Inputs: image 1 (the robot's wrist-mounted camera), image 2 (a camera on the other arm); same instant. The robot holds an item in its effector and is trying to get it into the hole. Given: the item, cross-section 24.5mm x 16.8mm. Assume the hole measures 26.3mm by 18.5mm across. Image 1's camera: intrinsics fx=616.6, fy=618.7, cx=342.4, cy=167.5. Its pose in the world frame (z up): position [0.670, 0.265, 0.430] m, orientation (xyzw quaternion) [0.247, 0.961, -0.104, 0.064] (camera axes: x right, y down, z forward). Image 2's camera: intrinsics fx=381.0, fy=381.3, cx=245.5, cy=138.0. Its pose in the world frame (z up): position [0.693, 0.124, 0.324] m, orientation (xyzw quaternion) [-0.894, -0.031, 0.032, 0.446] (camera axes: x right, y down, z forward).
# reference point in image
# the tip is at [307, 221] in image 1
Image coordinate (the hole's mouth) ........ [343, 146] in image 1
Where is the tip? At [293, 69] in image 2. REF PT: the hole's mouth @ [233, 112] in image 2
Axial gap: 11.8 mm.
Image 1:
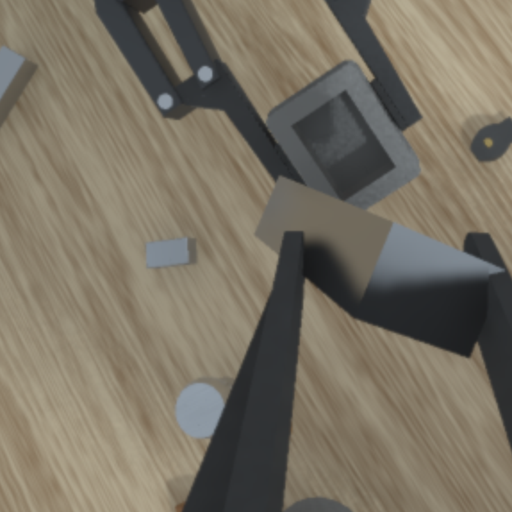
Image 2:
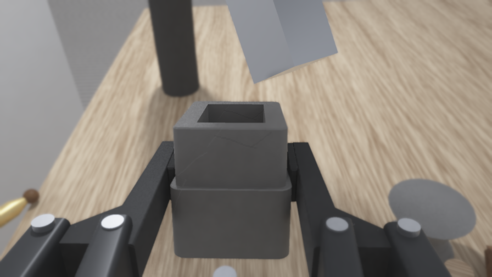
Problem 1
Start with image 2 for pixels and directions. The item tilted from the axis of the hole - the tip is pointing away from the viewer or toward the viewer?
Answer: toward

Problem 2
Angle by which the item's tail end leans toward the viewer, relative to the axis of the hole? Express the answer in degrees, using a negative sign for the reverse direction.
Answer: -10

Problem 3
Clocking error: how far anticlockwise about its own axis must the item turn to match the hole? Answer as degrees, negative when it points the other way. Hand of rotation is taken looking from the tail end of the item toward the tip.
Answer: -31

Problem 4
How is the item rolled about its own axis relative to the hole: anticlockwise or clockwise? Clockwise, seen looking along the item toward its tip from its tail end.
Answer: anticlockwise

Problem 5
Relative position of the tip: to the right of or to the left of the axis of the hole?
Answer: right

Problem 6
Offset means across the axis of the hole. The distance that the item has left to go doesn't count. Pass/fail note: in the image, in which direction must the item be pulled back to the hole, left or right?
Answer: Left

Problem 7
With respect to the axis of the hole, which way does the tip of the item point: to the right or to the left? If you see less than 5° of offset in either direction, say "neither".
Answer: right

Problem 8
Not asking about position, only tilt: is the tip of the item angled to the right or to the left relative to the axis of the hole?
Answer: right

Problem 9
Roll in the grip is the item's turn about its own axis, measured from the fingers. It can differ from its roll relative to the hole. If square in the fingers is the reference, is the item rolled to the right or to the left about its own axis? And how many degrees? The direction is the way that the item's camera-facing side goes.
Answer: left, 24°

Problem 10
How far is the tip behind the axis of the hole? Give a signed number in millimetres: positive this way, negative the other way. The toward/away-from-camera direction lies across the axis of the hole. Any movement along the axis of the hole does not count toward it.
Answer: 11
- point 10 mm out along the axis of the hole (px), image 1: [344, 151]
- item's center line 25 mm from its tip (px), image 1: [341, 240]
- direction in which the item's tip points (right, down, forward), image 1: [-0.37, -0.10, 0.92]
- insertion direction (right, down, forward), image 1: [0.00, -0.15, 0.99]
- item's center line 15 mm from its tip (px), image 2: [278, 23]
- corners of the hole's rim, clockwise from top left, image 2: [208, 104], [263, 104], [265, 122], [196, 122]
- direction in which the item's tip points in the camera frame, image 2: [0.32, 0.94, 0.08]
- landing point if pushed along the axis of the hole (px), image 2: [292, 106]
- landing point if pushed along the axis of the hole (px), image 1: [309, 211]

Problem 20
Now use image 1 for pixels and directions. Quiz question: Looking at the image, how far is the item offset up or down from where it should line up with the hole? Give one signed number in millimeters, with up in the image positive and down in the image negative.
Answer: -19 mm
